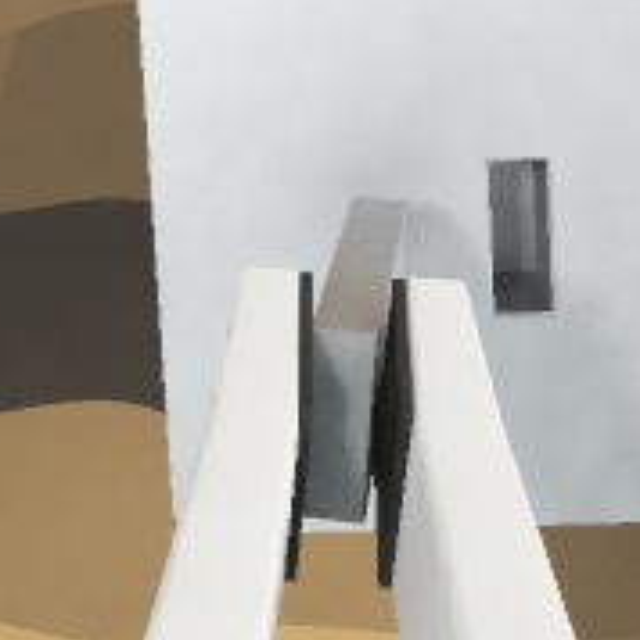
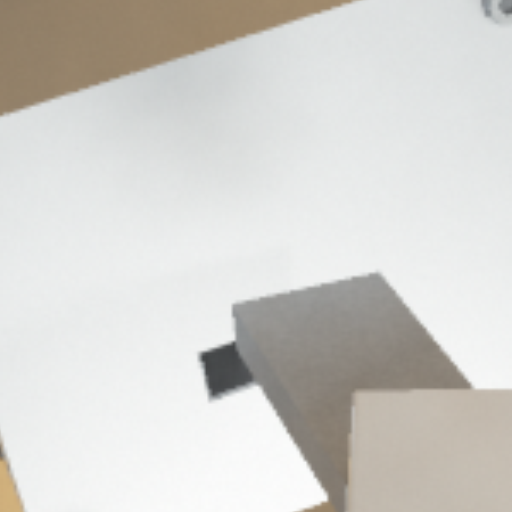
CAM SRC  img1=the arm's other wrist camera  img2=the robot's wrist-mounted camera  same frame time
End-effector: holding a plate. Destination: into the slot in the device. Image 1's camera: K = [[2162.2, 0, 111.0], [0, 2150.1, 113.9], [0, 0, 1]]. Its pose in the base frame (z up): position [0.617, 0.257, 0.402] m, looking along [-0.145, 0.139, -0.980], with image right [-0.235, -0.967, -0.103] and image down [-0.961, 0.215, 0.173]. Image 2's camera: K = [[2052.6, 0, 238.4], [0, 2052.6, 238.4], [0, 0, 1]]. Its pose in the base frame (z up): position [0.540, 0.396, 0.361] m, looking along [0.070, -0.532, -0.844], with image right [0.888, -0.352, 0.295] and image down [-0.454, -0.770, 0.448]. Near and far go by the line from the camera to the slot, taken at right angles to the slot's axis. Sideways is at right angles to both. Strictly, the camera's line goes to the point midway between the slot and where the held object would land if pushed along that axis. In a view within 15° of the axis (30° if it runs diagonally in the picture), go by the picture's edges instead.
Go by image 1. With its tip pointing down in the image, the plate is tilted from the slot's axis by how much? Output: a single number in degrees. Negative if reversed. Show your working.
Tip at x=374, y=275
30 mm back along its center line: x=354, y=358
If it were straight, that would be at x=379, y=353
The difference has a component of 5.7 px down in the image
At about 10.19 px/mm, that's 5.7 / 10.19 = 0.6 mm
Its tail end leans asin(0.6 / 30) = 1° that way, so its tip points up in the image
Final answer: -1
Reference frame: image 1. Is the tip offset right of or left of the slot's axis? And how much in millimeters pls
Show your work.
Tip at x=374, y=275, slot at x=520, y=238
Gap along the axis ≈ 18.7 mm
Pushed straight in, it lands at x=371, y=235
Its miss has a component of 148.9 px left
Scale that way ≈ 8.73 px/mm
Offset = 148.9 / 8.73 = 17.1 mm
Final answer: 17.1 mm left
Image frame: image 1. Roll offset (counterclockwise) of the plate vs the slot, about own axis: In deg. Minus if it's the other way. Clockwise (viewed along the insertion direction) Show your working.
Across its tip, its midline runs from x=347, y=272 to x=401, y=277
Matched to the slot, that would run from x=347, y=275 to x=401, y=274
So it's rolled about 7° clockwise
Final answer: -7
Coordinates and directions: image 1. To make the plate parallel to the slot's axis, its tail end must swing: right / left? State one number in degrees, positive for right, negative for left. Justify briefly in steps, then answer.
Tip at x=374, y=275
30 mm back along its center line: x=354, y=358
If it were straight, that would be at x=379, y=353
The difference has a component of 25.1 px left
At about 10.69 px/mm, that's 25.1 / 10.69 = 2.3 mm
Its tail end leans asin(2.3 / 30) = 4° that way, so its tip points right
Final answer: +4
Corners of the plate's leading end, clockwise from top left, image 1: x=353, y=195, x=407, y=200, x=395, y=354, x=341, y=348
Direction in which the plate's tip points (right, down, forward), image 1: [0.18, -0.19, 0.97]
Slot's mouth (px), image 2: x=275, y=353
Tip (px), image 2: x=307, y=309
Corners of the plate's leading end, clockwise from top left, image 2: x=230, y=303, x=378, y=270, x=382, y=316, x=236, y=349
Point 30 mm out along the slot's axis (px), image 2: x=358, y=486
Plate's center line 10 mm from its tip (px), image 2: x=335, y=348
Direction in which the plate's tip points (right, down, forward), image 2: [-0.27, -0.38, 0.88]
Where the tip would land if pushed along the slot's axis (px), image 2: x=256, y=234
